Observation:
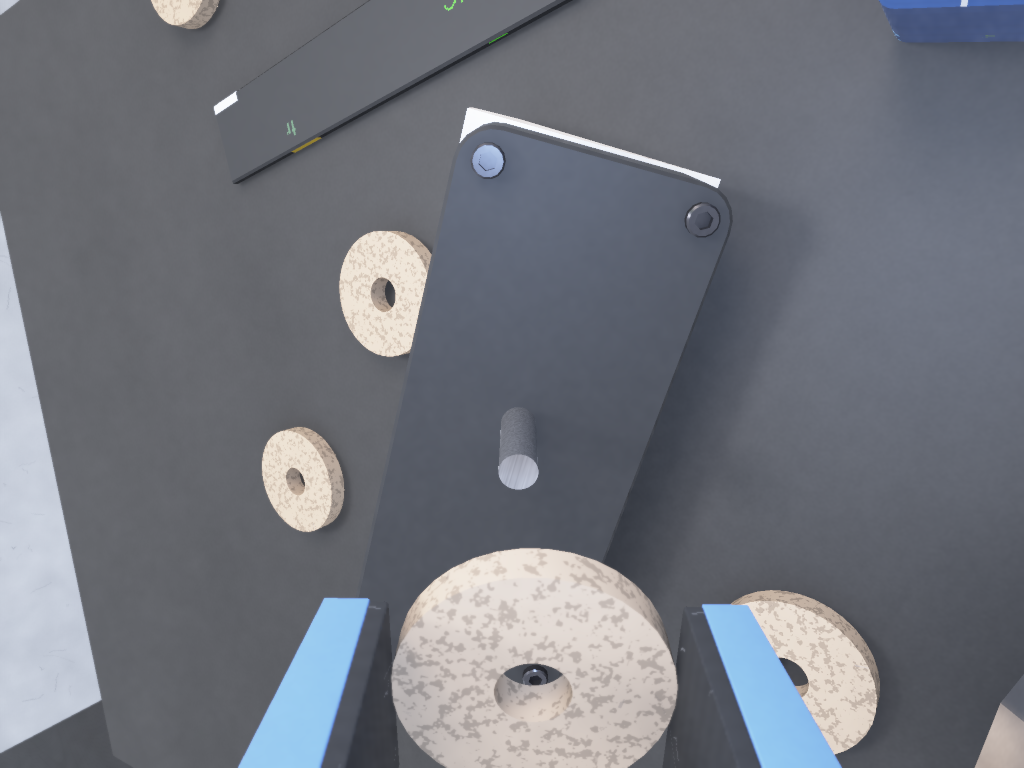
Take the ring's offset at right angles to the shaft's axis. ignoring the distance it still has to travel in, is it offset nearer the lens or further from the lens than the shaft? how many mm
further from the lens, 5 mm

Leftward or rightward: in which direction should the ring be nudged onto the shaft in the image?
Leftward

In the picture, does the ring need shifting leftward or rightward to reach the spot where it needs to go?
It needs shifting leftward.
